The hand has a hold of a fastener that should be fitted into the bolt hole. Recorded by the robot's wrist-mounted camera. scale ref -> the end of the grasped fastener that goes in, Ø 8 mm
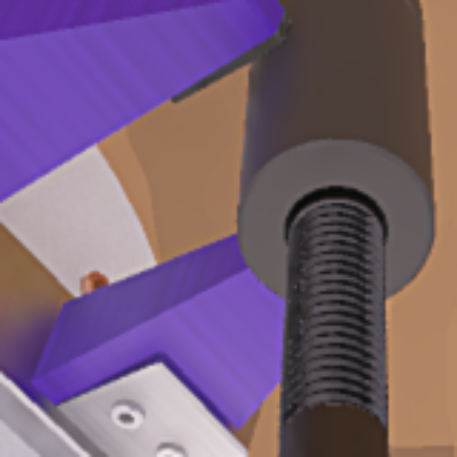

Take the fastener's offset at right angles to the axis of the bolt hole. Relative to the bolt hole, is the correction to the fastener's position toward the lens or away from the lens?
Away from the lens
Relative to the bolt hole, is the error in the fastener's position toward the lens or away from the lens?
Toward the lens
